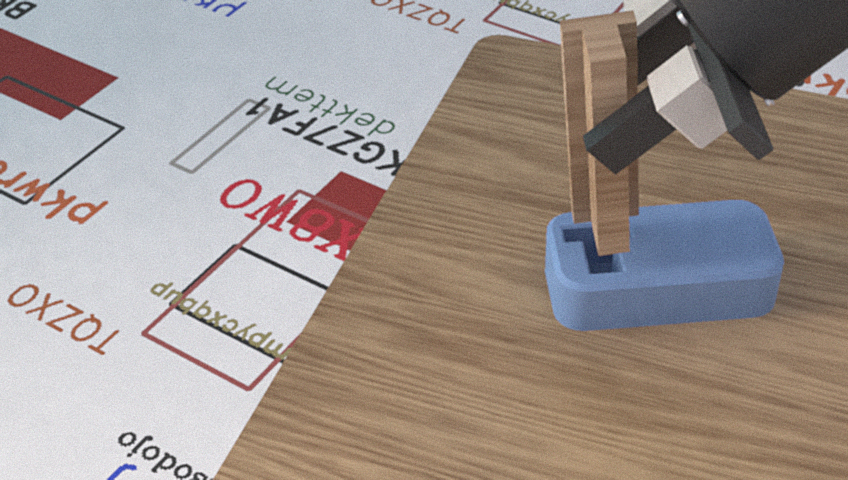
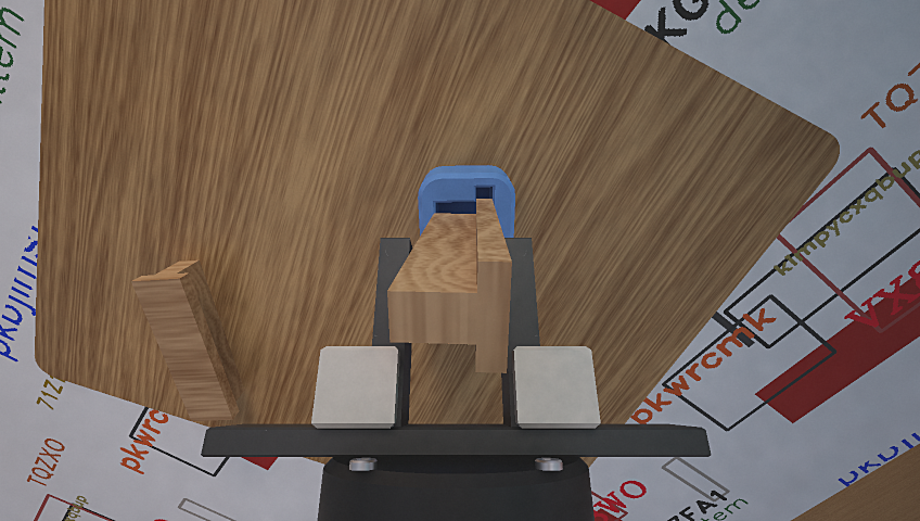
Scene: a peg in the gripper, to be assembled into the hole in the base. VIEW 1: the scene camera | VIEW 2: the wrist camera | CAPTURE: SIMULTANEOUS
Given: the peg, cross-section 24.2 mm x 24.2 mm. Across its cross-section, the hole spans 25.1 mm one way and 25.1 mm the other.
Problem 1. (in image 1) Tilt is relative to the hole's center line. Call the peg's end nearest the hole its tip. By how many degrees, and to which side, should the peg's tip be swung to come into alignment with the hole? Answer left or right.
5 degrees, left
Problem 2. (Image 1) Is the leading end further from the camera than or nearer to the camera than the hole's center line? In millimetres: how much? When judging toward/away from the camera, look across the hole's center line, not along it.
0.1 mm nearer
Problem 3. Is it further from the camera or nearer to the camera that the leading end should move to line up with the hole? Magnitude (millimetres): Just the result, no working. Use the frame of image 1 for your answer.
0.1 mm further
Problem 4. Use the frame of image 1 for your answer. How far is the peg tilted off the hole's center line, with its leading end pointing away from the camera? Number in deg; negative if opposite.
3
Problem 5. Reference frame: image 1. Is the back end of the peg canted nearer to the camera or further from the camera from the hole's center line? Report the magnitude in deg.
3 degrees nearer
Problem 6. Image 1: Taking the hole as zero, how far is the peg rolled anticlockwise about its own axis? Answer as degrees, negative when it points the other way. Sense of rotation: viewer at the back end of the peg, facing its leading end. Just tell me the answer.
-1
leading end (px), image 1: (608, 230)
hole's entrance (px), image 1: (601, 247)
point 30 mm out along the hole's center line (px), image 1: (606, 186)
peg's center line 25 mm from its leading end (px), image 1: (607, 180)
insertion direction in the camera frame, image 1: [0.03, 0.73, 0.69]
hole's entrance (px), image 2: (463, 215)
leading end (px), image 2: (462, 226)
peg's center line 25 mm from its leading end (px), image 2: (460, 241)
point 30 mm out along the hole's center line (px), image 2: (464, 238)
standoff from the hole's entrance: 9.2 mm
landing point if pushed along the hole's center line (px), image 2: (462, 220)
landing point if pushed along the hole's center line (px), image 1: (607, 248)
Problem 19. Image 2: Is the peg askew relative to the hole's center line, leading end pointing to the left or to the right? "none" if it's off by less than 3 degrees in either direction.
none
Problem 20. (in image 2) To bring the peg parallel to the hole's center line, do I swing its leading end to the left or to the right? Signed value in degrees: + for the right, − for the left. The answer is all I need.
-2
